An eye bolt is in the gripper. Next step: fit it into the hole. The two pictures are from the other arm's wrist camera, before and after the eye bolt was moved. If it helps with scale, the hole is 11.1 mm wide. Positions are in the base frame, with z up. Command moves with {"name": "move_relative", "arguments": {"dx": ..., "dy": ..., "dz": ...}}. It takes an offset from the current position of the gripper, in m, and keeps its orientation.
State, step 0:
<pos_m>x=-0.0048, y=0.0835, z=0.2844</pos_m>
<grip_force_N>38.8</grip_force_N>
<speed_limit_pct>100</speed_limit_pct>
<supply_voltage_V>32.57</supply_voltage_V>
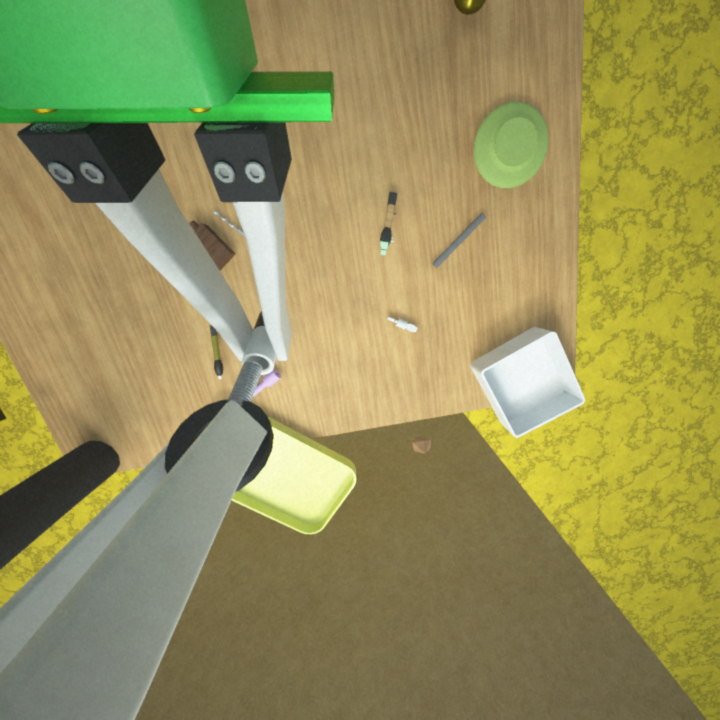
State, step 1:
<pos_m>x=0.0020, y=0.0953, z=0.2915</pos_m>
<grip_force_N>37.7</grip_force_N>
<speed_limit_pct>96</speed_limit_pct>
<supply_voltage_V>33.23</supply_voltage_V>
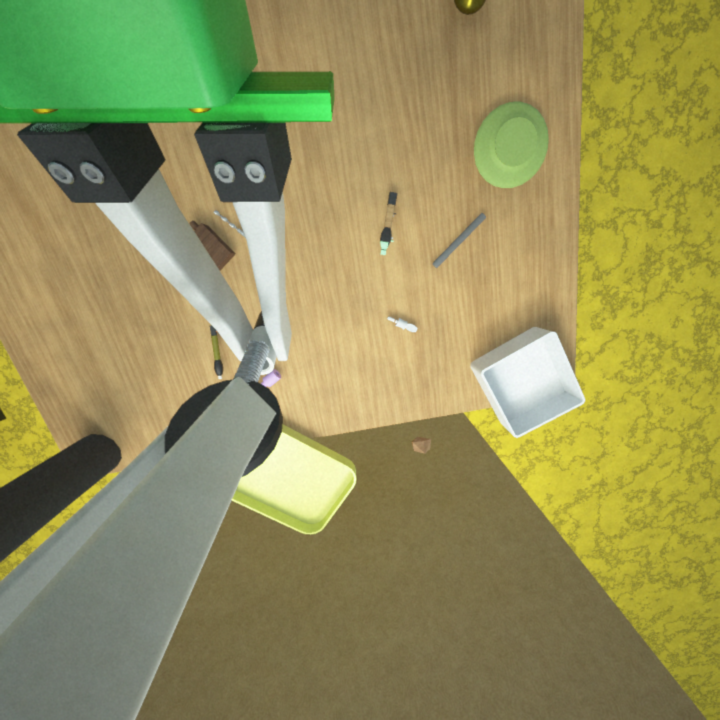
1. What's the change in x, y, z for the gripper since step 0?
x=0.0068, y=0.0118, z=0.0071
